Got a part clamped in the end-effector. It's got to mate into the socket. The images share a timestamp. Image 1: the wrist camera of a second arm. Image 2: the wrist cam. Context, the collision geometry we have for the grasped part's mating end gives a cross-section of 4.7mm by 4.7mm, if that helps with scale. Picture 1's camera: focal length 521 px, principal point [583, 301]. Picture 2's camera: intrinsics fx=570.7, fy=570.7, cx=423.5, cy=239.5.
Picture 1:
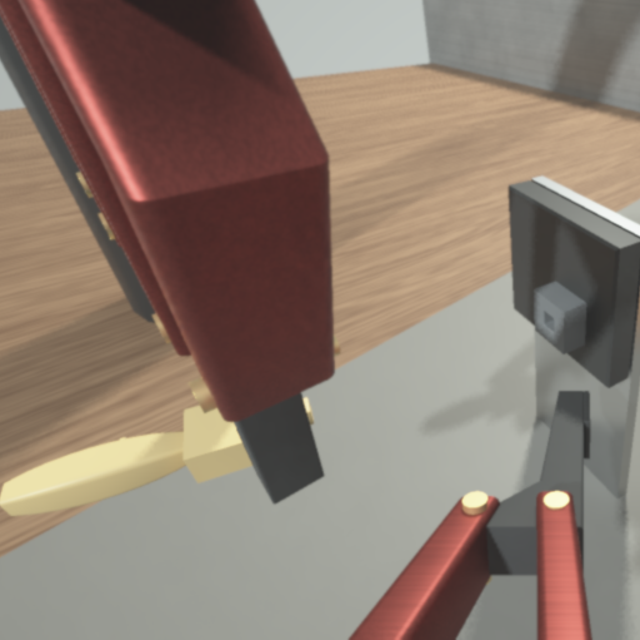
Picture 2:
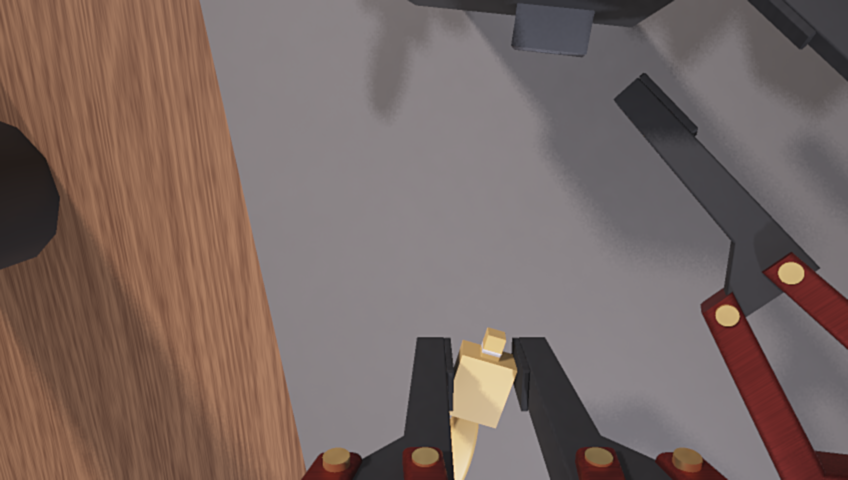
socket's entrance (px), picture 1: [548, 321]
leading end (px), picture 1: [310, 410]
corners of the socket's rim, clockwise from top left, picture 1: [543, 310], [553, 318], [553, 332], [543, 324]
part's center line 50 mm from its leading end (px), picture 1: [22, 495]
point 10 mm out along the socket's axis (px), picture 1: [520, 333]
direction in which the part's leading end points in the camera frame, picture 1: [0.87, -0.23, 0.43]
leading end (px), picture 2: [496, 333]
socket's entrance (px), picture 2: [548, 51]
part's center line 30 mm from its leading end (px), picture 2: [461, 432]
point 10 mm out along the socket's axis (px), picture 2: [540, 99]
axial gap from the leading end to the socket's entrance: 67 mm
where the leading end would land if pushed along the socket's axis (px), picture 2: [544, 51]
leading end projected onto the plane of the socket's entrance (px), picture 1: [546, 315]
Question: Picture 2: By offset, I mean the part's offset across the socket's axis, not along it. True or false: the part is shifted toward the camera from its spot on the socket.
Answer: True
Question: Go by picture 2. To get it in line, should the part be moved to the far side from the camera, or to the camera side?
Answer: To the far side from the camera, 2 mm.
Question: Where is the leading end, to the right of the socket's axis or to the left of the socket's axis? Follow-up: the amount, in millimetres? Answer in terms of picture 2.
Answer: left, 1 mm
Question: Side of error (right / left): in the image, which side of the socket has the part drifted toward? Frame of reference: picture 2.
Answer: Left
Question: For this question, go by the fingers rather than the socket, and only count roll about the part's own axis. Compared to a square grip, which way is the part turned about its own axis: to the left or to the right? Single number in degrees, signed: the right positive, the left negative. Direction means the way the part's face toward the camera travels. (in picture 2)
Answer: -5
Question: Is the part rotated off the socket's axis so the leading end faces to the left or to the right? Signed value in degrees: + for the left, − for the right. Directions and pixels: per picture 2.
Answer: -9
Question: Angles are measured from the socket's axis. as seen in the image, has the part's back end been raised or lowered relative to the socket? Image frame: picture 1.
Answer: it's been raised.
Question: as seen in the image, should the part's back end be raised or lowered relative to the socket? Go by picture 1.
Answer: it should be lowered.
